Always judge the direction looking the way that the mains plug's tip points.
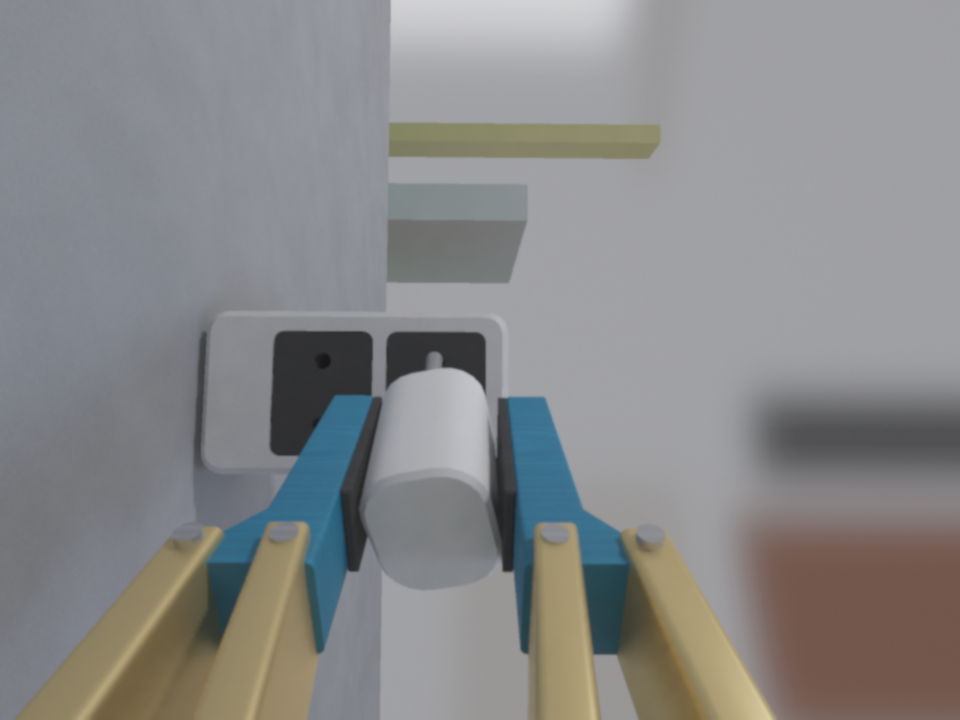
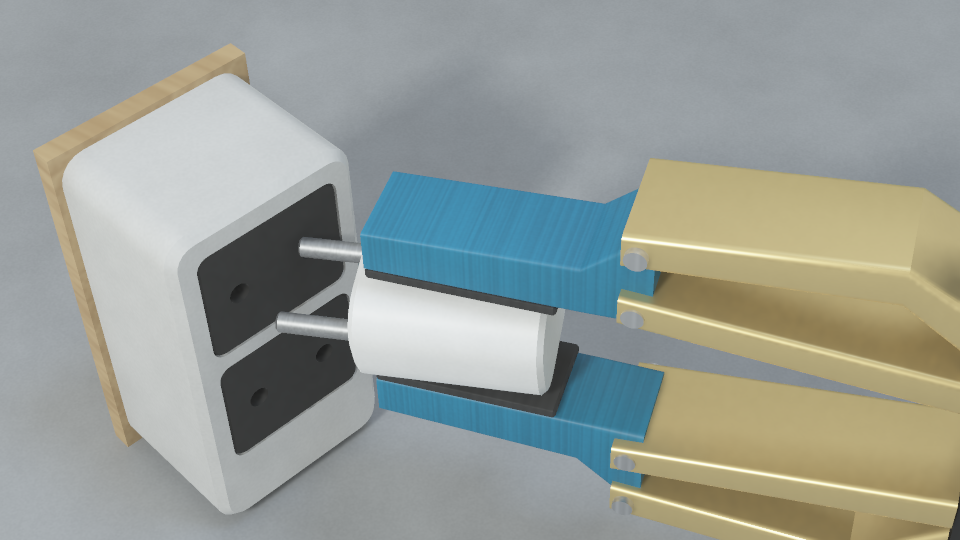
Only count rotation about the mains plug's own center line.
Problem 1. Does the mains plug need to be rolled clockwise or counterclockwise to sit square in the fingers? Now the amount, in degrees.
11.8° clockwise
